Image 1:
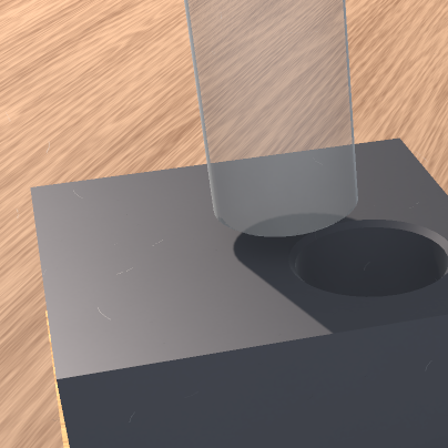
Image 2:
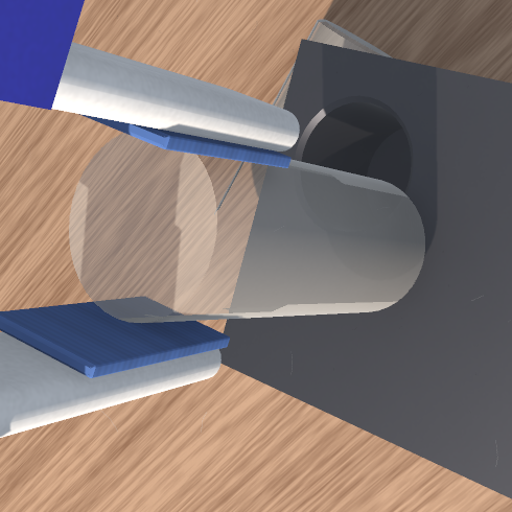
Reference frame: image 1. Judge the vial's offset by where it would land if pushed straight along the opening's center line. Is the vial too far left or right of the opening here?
left
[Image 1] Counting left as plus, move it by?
-15.9 mm
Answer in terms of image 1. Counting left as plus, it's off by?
15.9 mm
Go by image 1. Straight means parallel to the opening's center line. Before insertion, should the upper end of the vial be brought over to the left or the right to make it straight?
right
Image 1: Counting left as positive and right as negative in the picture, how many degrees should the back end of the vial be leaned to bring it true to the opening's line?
-2°
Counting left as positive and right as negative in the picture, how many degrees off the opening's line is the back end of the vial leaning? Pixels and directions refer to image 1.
2°
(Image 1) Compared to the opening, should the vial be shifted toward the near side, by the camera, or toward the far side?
Toward the near side, 11.5 mm.
